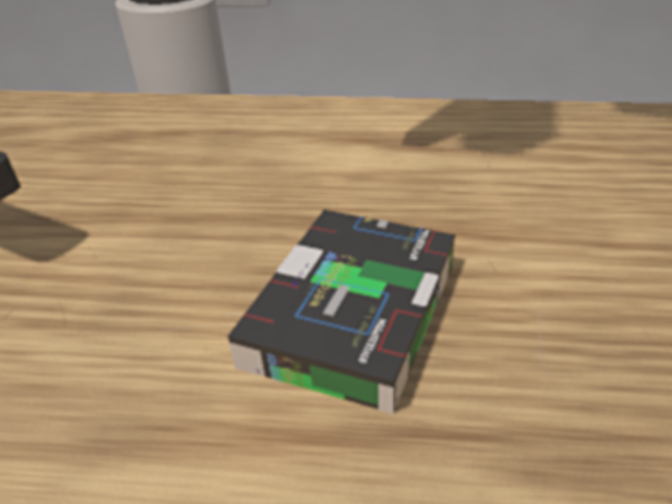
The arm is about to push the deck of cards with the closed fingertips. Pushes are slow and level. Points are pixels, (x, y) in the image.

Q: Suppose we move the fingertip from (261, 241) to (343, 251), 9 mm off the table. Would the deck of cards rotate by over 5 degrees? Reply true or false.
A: true
